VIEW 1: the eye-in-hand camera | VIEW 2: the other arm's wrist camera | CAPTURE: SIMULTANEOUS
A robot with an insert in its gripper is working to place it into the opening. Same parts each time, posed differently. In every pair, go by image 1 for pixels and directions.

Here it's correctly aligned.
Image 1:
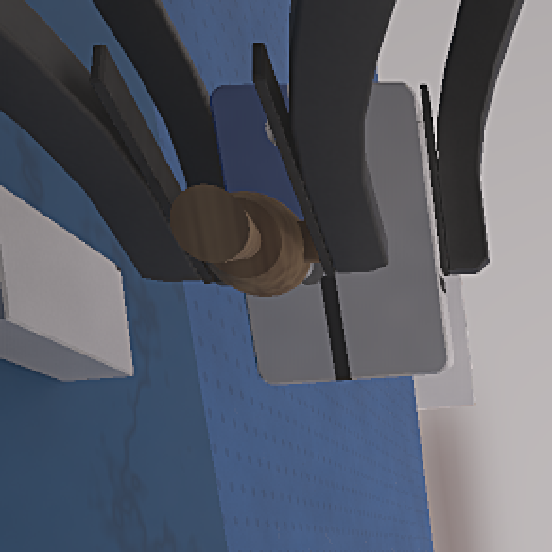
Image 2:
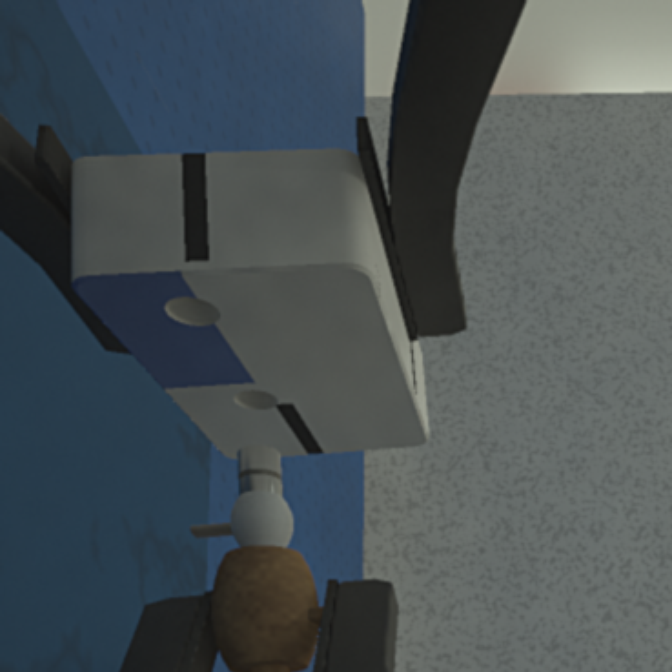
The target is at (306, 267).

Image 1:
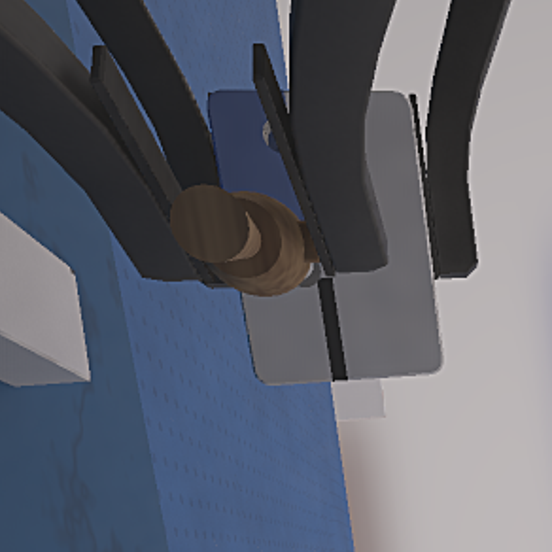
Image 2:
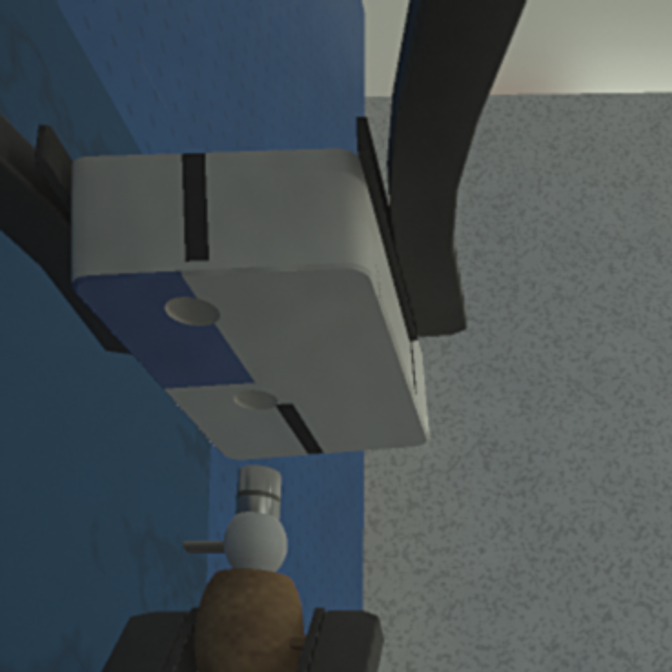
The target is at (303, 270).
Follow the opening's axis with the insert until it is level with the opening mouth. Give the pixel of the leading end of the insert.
(303, 269)

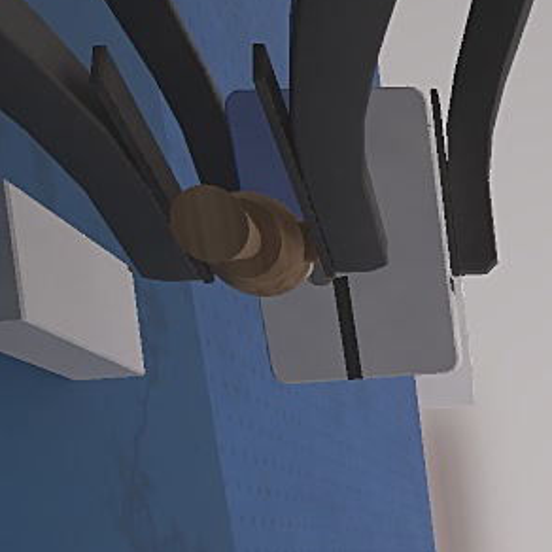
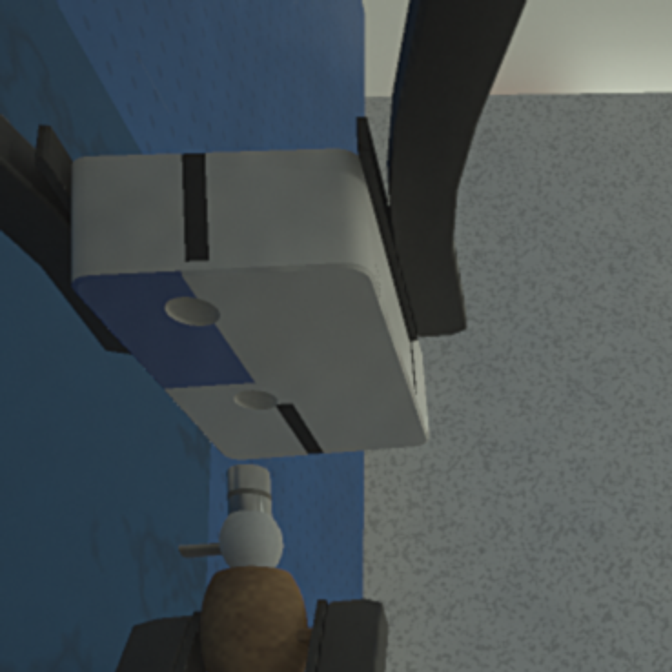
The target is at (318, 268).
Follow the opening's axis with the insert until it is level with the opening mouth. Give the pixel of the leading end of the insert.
(309, 269)

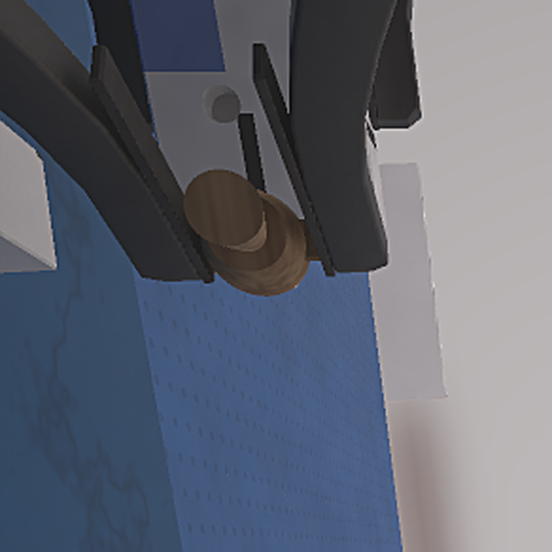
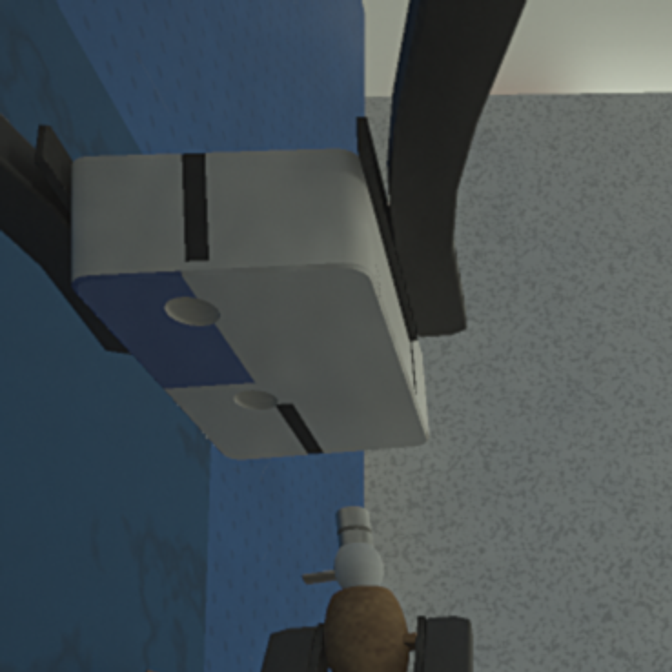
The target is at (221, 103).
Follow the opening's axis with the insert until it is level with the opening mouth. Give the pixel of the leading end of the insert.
(293, 277)

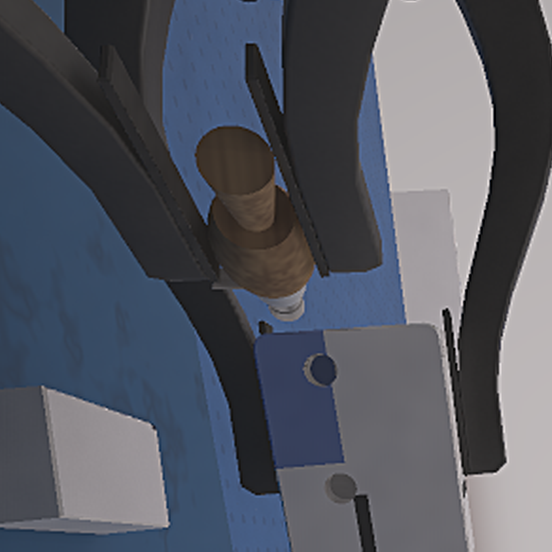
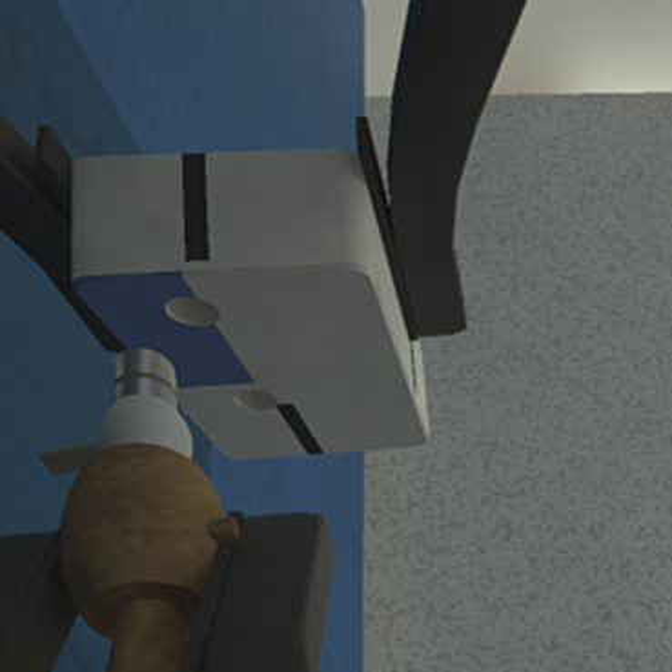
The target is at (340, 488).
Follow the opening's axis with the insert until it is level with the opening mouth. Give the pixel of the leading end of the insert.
(304, 309)

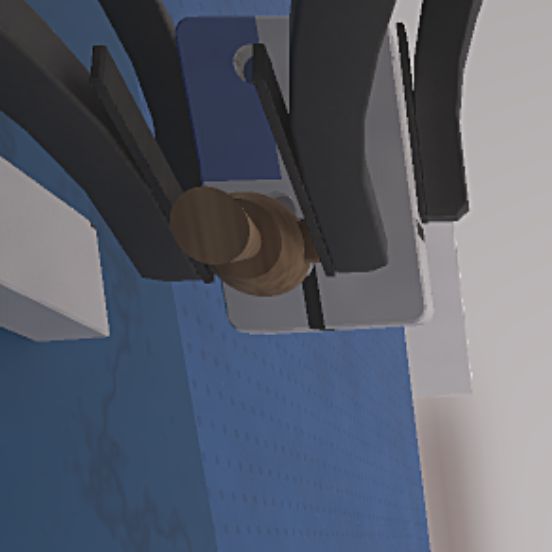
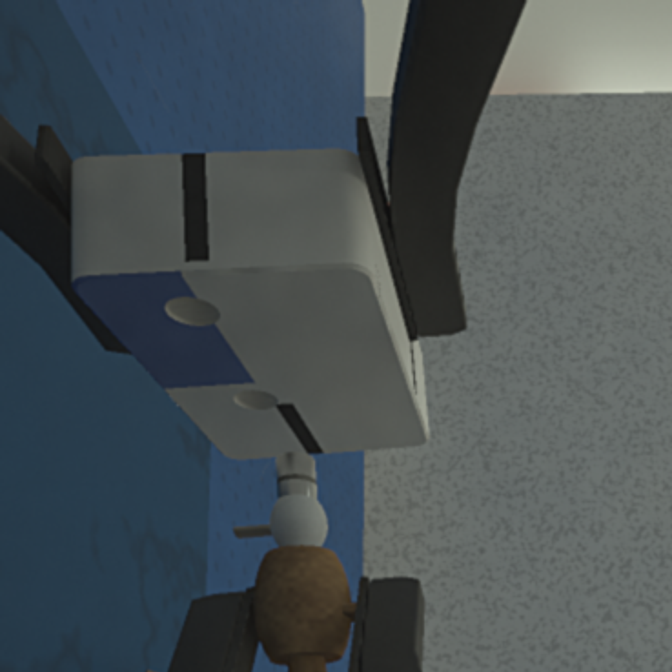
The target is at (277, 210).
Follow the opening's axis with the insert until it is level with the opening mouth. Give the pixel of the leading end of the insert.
(302, 264)
